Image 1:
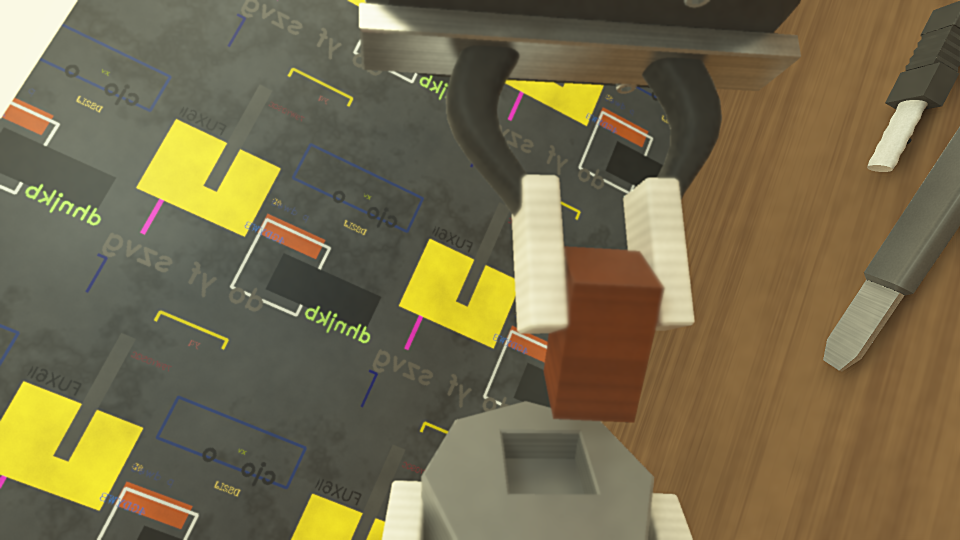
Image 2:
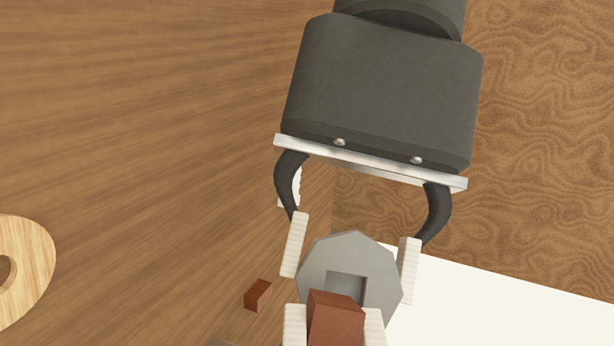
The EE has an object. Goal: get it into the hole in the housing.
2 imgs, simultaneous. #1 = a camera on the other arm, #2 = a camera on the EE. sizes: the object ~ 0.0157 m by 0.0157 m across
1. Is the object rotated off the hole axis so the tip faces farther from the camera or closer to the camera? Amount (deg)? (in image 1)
closer, 0.5 deg
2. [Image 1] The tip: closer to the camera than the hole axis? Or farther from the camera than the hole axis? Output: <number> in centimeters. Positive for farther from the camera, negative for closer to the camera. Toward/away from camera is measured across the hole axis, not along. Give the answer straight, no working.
0.78
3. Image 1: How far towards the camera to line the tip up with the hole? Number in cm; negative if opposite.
0.78
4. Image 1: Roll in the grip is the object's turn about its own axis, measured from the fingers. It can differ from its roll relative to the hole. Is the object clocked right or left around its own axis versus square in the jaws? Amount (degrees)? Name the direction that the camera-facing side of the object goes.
left, 7.8 deg
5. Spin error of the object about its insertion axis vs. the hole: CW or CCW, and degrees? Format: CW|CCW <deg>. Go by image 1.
CW 2.1
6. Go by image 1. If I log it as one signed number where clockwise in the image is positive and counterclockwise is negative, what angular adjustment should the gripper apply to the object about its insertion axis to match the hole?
-2.1°
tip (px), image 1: [586, 395]
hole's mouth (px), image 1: [547, 459]
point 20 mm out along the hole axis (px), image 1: [558, 378]
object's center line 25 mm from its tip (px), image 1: [605, 286]
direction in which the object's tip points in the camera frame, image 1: [-0.07, 0.91, 0.41]
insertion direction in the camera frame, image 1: [-0.06, 0.91, 0.42]
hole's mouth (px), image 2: [343, 295]
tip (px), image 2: [325, 313]
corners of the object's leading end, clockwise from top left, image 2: [309, 287], [350, 296], [342, 339], [301, 331]
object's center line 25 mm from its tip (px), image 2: [334, 331]
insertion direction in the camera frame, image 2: [-0.06, 0.16, 0.98]
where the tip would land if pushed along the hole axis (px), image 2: [322, 307]
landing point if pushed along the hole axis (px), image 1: [578, 440]
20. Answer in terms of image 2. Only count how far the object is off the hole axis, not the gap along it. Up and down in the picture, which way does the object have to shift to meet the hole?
Up
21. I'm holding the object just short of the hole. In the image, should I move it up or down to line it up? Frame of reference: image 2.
up
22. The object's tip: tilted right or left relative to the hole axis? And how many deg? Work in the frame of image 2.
right, 0.7 deg
